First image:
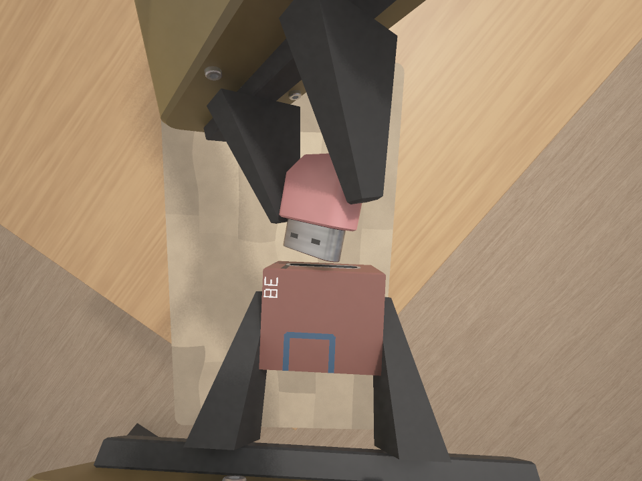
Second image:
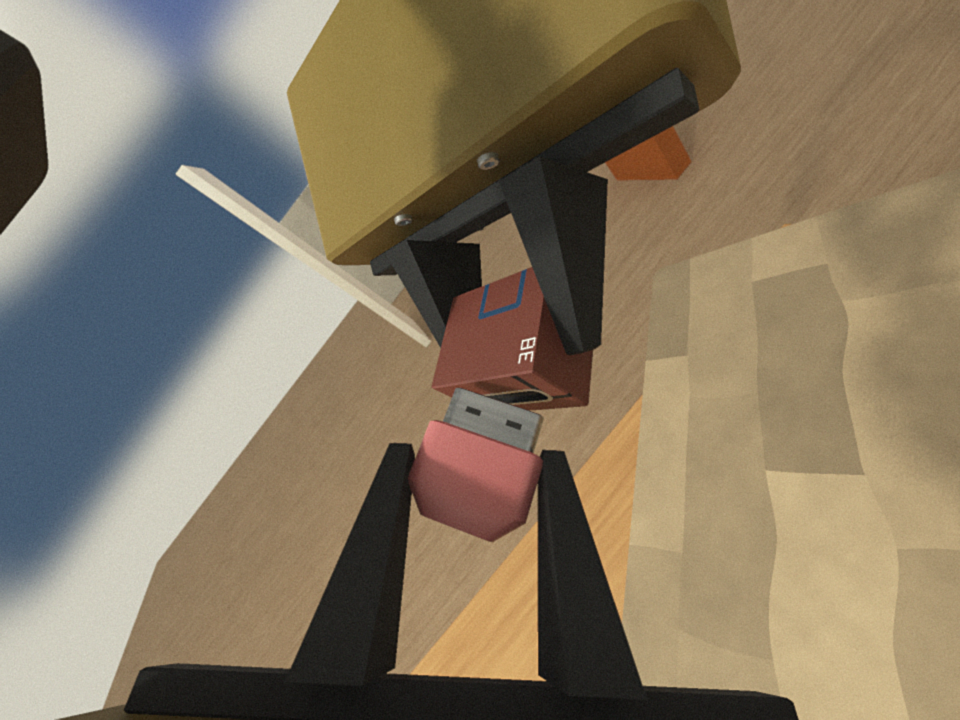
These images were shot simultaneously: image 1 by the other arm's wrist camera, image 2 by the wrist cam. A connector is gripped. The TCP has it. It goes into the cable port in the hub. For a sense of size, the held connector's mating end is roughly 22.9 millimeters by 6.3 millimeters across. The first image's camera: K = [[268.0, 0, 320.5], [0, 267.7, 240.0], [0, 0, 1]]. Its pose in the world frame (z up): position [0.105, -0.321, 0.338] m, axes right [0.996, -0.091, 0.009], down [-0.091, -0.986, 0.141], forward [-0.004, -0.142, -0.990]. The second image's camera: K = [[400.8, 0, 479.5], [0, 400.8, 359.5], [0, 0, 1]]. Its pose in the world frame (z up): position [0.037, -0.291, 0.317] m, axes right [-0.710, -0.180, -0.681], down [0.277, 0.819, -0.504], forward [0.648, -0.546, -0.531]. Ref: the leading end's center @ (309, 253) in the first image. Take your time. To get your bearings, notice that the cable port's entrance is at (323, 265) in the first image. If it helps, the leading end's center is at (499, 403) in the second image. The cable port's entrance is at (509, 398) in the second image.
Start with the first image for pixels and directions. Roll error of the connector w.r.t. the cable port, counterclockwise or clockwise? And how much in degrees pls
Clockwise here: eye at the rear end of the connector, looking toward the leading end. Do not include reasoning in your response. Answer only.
clockwise, 44 deg
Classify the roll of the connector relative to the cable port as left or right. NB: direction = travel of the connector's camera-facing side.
left
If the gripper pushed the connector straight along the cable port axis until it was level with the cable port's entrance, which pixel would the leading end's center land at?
(308, 268)
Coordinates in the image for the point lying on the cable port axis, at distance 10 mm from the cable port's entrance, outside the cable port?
(324, 236)
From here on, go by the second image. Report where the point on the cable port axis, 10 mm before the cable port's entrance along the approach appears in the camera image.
(503, 434)
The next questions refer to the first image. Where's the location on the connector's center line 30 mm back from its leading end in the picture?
(327, 157)
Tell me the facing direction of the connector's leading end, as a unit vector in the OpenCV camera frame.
[-0.19, 0.98, 0.09]
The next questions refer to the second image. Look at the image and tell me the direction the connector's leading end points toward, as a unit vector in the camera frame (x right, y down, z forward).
[0.33, -0.89, 0.32]
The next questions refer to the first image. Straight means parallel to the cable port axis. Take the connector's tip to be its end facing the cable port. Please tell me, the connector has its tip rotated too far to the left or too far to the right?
Too far to the left.
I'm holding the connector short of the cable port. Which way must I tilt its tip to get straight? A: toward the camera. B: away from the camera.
A
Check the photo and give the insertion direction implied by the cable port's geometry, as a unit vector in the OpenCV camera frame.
[-0.04, 1.00, 0.02]
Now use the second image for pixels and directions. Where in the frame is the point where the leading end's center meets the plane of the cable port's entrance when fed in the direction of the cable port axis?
(502, 386)
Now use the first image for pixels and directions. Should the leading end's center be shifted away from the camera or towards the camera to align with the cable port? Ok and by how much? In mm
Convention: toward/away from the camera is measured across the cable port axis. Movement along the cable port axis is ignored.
away, 8 mm
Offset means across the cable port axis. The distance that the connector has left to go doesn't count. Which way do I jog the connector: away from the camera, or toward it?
away
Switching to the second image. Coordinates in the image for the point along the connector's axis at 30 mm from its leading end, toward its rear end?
(456, 527)
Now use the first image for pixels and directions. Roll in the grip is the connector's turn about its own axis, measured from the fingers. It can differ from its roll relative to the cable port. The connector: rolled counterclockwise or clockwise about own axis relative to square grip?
counterclockwise
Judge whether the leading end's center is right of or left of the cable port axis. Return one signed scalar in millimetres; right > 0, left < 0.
-5
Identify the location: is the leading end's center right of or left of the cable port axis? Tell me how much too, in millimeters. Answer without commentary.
left, 5 mm
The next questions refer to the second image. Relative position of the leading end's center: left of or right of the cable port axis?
left
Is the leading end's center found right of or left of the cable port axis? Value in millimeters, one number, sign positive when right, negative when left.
-2
